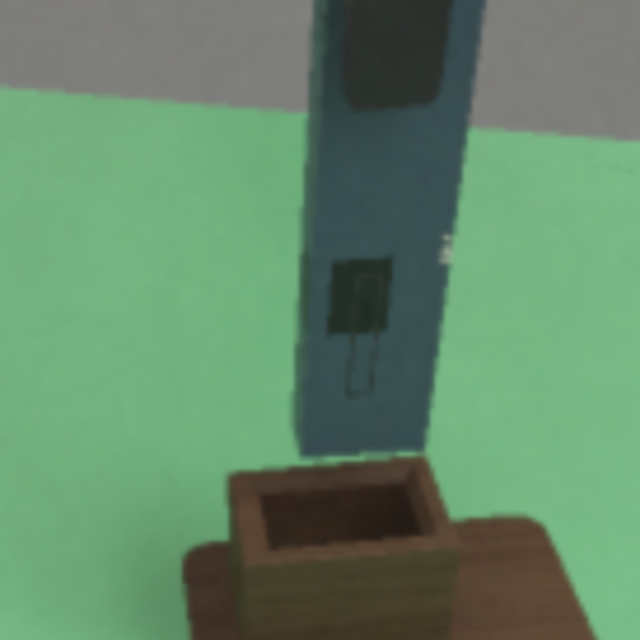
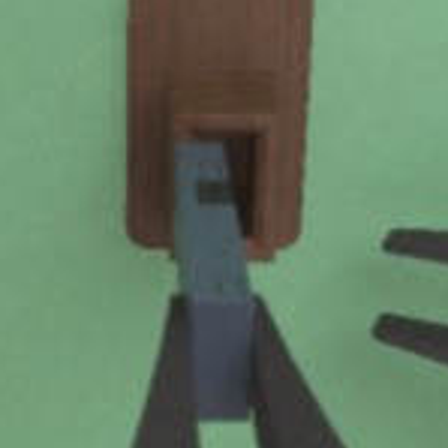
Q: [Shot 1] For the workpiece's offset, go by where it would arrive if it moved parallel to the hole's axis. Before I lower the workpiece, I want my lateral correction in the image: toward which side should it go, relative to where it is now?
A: The left.
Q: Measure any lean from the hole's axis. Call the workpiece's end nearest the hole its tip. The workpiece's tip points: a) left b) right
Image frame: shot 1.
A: a
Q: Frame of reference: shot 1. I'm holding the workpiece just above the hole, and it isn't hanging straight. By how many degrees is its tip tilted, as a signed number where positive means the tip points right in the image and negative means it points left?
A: -2°
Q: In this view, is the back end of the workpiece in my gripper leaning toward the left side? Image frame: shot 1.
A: No
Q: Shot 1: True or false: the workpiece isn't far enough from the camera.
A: False
